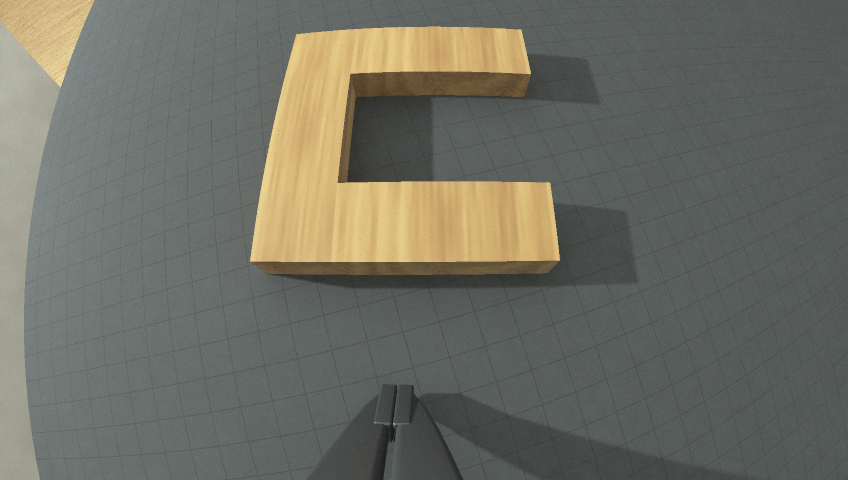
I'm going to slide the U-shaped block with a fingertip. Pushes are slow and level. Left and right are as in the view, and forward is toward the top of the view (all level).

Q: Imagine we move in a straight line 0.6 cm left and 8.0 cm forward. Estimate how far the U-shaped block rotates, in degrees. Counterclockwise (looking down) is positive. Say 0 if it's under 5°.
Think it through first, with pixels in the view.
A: The push goes from [397, 393] to [385, 178].
In the view, it goes mostly up.
The center of mass is at [386, 133]. Projected to the push's height, it's at [387, 137].
The push's line passes through the center of mass.
Pushing up, through the center of mass, slides it with almost no turn.
Answer: 0

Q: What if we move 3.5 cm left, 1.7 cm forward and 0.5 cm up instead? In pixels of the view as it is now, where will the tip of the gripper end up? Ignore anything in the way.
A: [295, 340]
